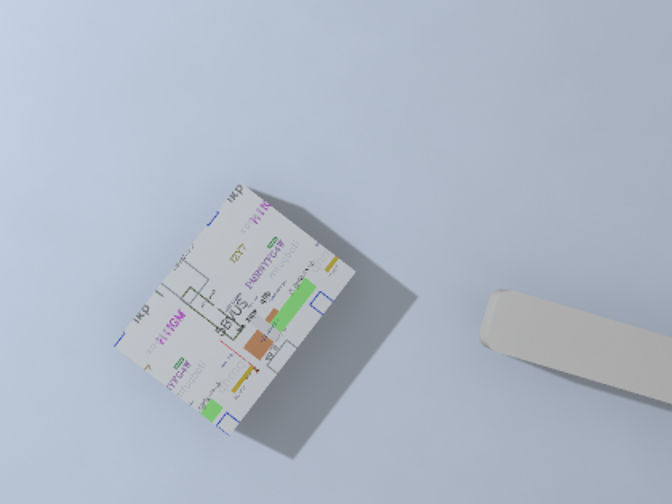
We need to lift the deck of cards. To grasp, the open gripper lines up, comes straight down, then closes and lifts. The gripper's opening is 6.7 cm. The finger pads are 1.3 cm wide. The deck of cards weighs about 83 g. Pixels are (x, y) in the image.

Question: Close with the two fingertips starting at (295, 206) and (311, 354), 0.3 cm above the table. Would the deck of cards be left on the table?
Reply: Yes.
